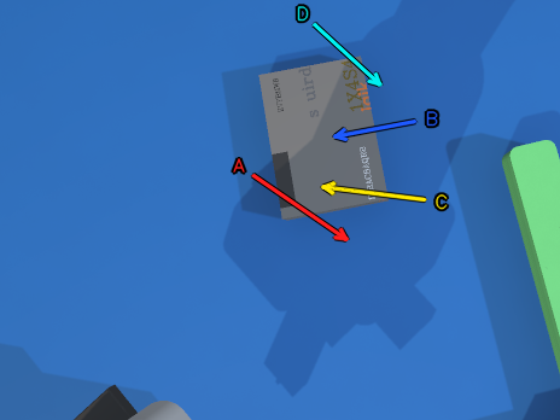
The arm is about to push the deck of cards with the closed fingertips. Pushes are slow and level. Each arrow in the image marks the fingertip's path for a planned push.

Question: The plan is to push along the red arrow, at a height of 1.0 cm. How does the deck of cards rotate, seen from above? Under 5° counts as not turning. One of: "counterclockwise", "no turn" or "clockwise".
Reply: counterclockwise
